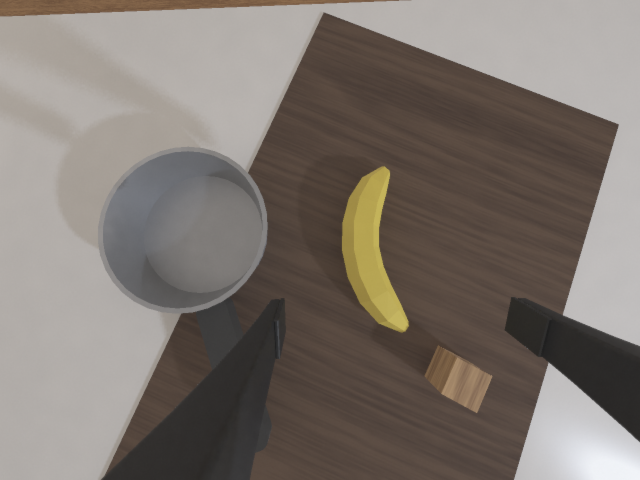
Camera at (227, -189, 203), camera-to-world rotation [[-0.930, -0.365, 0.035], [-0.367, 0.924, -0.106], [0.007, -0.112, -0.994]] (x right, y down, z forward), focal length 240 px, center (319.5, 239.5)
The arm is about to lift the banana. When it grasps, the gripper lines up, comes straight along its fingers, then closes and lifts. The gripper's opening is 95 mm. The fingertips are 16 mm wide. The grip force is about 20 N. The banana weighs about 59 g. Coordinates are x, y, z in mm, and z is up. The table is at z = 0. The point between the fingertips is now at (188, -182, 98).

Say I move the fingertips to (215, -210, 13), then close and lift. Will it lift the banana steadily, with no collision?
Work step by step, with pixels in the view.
Open fingertips: (282, 248) and (401, 247)
Their height above the table: 13 mm
Way in: clear.
The fingers overlap it by 17 mm from their tips.
Width at the pads: 28 mm
Once gripped, the pads press on it head-on.
Weight: about 59 g
Center of mass: (369, 247)
The pads can hold that.
Answer: Yes
